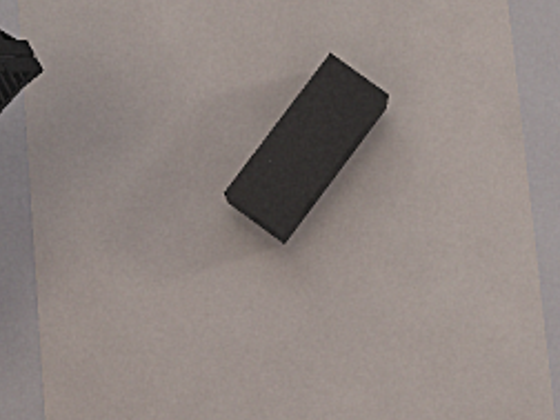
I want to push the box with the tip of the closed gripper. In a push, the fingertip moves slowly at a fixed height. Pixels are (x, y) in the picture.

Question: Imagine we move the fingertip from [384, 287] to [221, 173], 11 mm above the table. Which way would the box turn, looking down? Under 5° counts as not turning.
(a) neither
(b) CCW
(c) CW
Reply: c
